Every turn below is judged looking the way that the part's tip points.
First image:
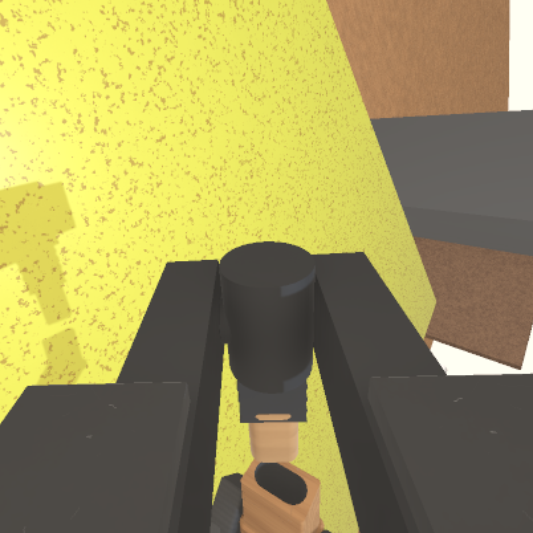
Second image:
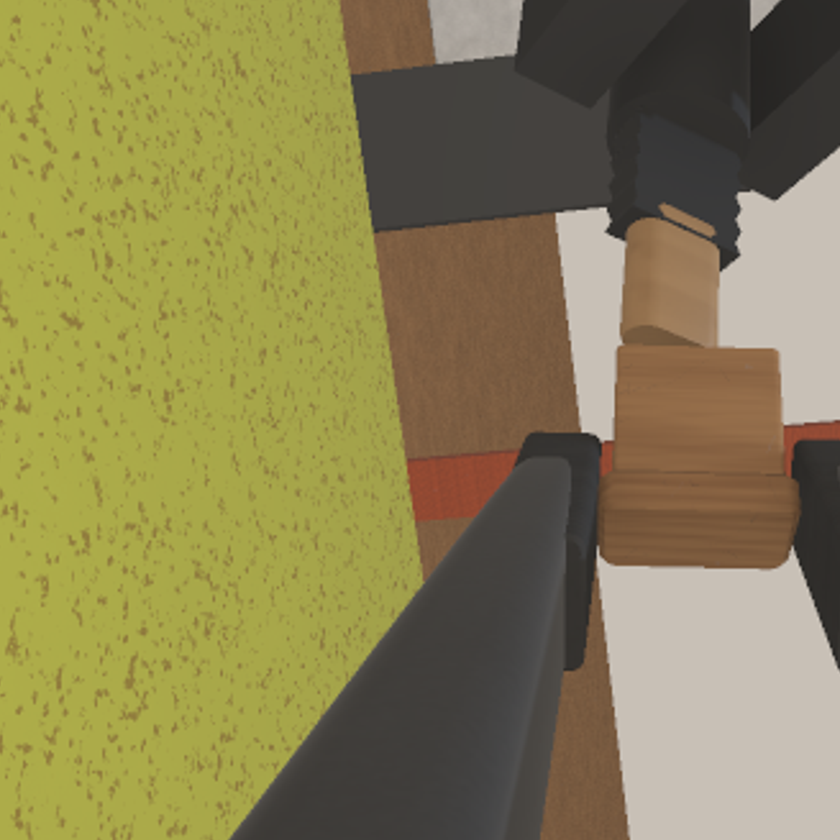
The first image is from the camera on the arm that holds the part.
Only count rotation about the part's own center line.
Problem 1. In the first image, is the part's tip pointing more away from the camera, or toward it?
away
